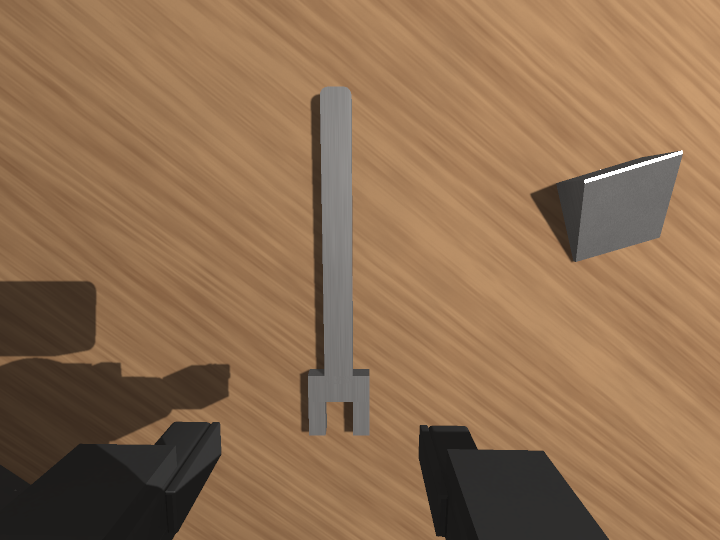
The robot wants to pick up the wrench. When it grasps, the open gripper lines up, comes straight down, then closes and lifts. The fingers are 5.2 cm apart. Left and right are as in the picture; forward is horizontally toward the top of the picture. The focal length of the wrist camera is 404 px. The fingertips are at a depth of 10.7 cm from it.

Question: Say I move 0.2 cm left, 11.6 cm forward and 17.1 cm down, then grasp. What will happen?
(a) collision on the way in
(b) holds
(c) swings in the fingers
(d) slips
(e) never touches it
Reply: c
